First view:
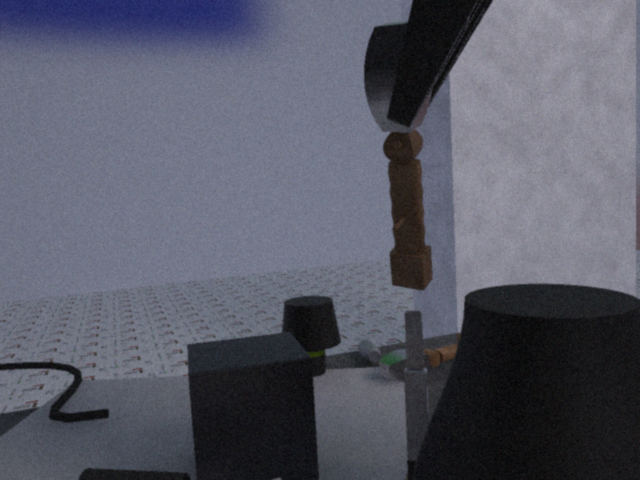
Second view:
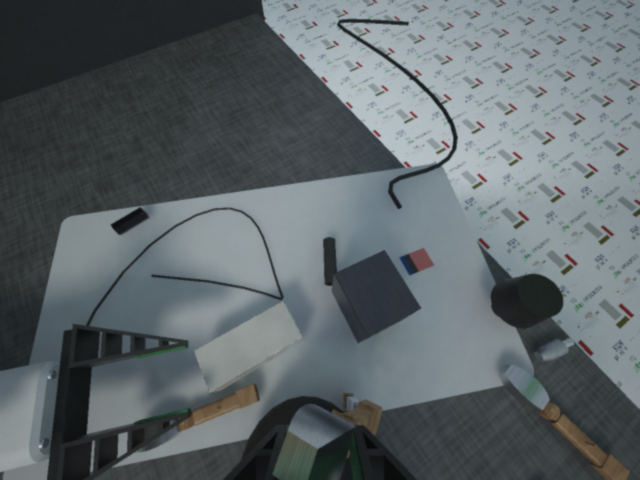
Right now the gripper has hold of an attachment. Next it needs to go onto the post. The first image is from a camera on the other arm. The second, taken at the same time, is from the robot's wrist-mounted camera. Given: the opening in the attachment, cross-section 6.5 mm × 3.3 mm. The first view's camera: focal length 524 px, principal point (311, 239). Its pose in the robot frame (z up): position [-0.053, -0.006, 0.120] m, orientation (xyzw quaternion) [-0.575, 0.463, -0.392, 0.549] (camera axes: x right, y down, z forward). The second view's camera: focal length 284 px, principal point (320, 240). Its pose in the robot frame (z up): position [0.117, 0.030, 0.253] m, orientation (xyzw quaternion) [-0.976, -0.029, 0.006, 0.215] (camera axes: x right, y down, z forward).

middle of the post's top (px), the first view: (413, 310)
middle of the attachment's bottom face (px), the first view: (412, 282)
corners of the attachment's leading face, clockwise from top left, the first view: (401, 273), (433, 278), (423, 291), (391, 285)
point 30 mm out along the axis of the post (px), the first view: (409, 229)
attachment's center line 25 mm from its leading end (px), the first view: (408, 221)
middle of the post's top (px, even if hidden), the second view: (360, 413)
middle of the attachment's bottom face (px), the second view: (370, 416)
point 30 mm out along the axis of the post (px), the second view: (368, 422)
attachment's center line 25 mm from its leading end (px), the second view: (358, 423)
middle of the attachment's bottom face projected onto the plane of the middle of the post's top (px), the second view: (367, 413)
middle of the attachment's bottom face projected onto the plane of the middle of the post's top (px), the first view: (413, 308)
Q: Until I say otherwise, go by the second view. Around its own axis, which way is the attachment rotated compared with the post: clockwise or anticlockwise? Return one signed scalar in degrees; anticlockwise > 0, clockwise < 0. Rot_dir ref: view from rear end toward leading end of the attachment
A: -18
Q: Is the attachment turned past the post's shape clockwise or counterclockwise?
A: clockwise
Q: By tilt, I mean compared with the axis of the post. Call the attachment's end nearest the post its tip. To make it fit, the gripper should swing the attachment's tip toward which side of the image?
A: Left
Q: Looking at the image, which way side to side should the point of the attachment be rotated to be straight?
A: Left
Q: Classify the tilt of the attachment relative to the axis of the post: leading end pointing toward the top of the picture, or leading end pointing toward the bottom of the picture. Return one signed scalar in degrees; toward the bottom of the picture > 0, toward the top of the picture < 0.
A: 1
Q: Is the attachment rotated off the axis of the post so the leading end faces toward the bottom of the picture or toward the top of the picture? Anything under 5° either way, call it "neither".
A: neither
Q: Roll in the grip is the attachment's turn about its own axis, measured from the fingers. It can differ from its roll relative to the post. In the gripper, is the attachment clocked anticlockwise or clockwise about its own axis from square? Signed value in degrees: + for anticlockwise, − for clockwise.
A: -22
